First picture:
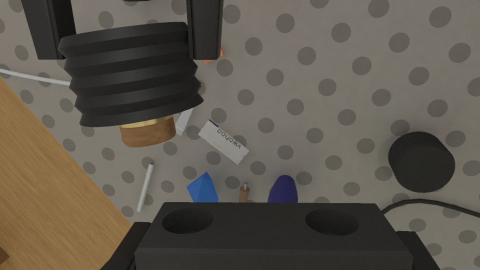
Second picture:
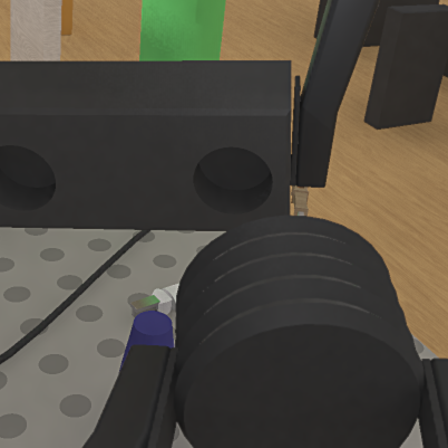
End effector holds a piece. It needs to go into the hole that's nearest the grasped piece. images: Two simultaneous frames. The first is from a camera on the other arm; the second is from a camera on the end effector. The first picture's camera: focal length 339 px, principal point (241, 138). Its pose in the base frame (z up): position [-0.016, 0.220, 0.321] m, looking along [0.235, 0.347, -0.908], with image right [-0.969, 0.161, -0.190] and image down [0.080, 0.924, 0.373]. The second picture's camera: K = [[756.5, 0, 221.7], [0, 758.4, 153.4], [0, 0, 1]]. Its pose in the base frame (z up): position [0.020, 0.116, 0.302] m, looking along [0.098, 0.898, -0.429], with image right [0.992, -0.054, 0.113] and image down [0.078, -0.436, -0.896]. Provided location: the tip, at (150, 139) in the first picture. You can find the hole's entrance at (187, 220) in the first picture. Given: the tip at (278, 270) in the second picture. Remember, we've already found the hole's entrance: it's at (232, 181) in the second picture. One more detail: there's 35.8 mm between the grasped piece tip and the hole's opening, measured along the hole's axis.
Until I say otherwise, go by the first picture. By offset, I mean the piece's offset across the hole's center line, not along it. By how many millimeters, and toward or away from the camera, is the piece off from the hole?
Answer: 5 mm away from the camera.

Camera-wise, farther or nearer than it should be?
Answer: Farther

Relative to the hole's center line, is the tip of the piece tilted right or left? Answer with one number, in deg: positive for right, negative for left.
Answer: +6.9

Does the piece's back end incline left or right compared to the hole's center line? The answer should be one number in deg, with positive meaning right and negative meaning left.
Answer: -6.9
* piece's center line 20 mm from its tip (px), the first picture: (139, 90)
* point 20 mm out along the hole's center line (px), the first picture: (184, 176)
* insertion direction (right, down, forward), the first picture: [0.02, 0.96, 0.28]
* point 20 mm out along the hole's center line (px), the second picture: (227, 224)
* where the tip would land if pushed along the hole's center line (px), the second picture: (280, 185)
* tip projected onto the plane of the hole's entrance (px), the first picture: (158, 218)
